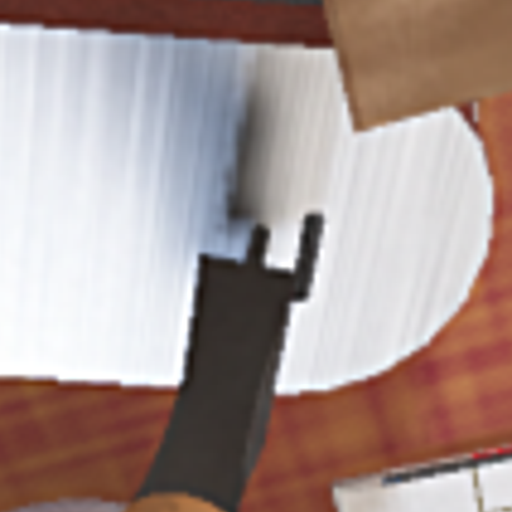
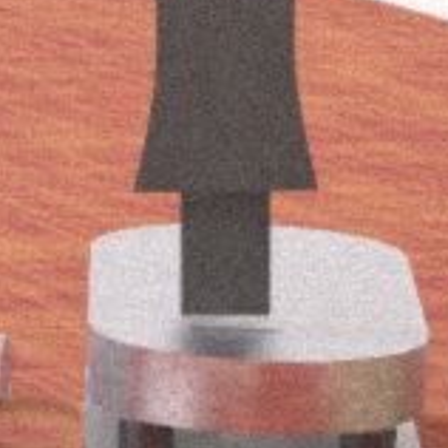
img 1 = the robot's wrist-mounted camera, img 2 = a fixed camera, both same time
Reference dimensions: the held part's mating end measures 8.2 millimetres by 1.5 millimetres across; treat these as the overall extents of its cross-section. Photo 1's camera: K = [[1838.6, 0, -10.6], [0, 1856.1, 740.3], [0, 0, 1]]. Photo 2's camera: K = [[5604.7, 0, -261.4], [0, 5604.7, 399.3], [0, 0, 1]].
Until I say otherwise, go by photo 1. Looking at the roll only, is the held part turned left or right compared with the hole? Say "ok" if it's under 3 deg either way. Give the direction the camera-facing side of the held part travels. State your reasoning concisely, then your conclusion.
Across its tip, its midline runs from [246, 265] to [263, 268]
Matched to the hole, that would run from [246, 265] to [264, 268]
So it's rolled about 0°
Answer: ok

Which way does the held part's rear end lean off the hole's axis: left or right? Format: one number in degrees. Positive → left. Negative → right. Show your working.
Tip at [255, 267]
20 mm back along its center line: [214, 427]
If it were straight, that would be at [262, 424]
The difference has a component of 48.3 px left
At about 13.89 px/mm, that's 48.3 / 13.89 = 3.5 mm
Its rear end leans asin(3.5 / 20) = 10° that way, so its tip points right
Answer: 10

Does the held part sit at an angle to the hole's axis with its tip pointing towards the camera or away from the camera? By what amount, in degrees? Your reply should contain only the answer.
0 deg
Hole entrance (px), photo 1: [306, 258]
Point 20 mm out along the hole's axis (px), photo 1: [319, 415]
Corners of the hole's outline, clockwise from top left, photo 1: [304, 210], [327, 212], [309, 303], [287, 301]
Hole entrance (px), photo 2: [236, 329]
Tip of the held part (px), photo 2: [225, 316]
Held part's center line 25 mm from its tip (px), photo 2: [225, 39]
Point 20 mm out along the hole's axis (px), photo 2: [246, 108]
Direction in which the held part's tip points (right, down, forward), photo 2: [0.00, 1.00, 0.03]
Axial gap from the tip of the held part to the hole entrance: 0.4 mm
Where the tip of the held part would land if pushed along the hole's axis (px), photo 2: [225, 321]
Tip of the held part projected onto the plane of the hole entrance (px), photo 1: [254, 264]

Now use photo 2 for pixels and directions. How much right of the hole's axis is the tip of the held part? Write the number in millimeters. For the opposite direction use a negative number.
-1.0

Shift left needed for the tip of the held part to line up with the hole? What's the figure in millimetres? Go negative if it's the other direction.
-1.0
